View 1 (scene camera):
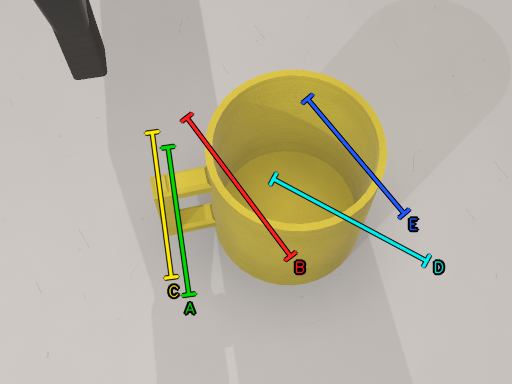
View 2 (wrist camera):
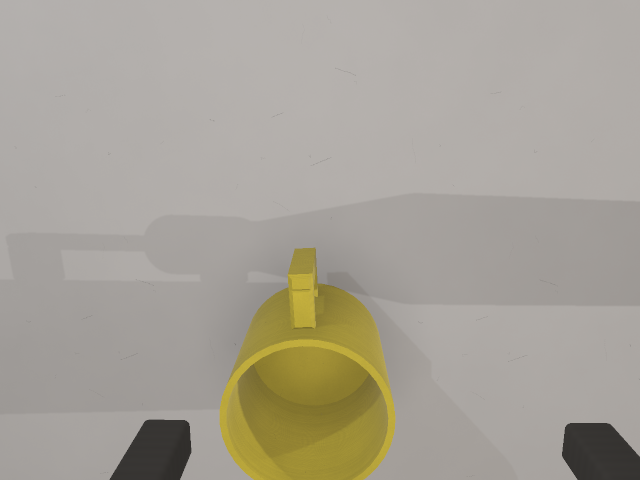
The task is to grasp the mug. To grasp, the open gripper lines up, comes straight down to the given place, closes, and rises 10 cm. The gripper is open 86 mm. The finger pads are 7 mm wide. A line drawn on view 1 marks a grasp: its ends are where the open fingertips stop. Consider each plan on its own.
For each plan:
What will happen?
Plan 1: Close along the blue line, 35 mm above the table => It slips out as the fingers close.
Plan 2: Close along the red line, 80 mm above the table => It slips out as the fingers close.
